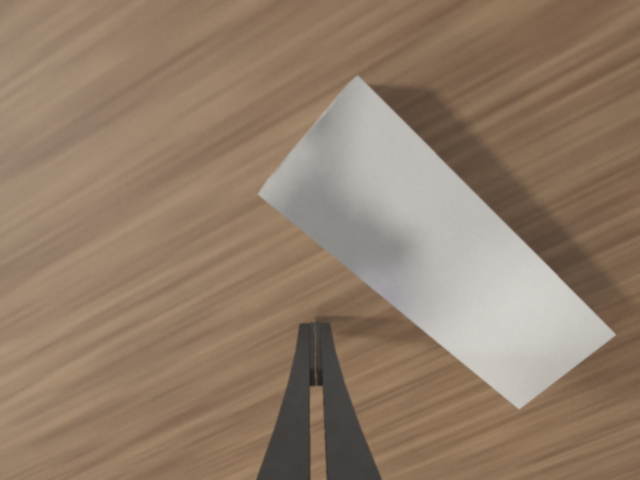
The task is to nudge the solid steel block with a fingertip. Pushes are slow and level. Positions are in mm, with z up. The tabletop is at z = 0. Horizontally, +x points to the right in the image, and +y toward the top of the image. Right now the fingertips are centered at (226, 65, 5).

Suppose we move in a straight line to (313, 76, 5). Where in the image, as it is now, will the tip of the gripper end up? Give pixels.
(537, 302)

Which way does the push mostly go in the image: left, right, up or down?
right

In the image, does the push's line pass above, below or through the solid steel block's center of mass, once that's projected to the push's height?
Below it

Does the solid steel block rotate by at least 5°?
Yes

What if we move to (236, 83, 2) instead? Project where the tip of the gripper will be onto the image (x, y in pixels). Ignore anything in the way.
(339, 285)
